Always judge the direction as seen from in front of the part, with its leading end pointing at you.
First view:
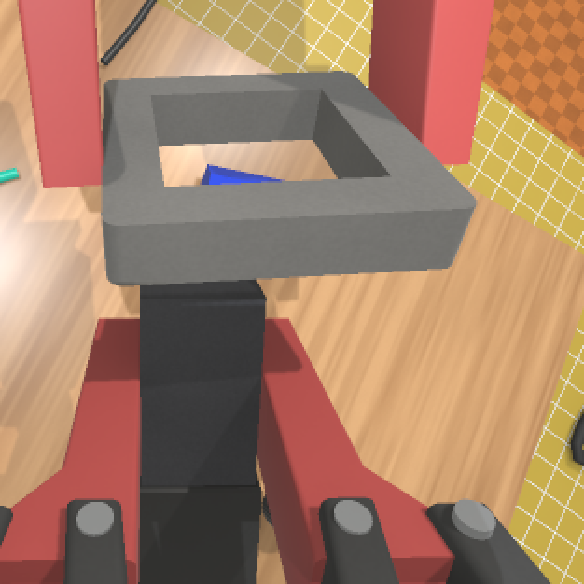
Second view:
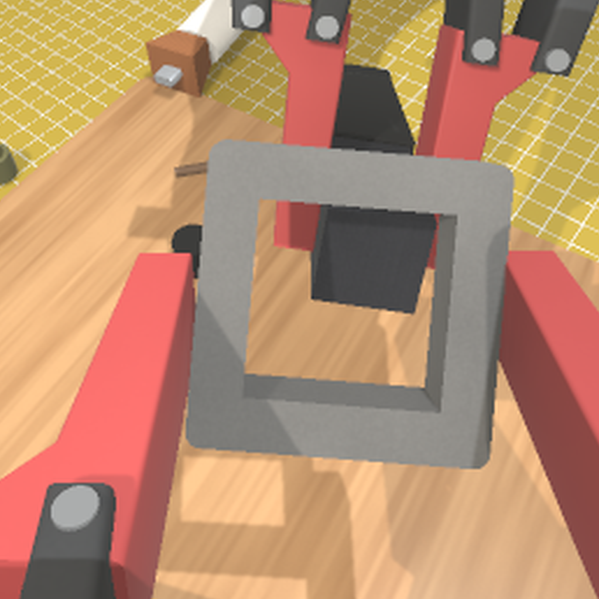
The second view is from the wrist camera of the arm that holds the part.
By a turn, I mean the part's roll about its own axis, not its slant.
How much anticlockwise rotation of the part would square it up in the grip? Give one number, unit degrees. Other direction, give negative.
-5
